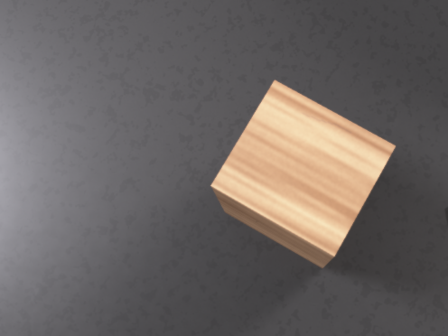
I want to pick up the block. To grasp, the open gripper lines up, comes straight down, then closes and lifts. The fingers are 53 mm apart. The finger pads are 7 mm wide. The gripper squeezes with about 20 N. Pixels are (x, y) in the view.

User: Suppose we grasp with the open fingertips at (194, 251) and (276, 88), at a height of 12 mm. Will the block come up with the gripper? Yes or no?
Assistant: Yes
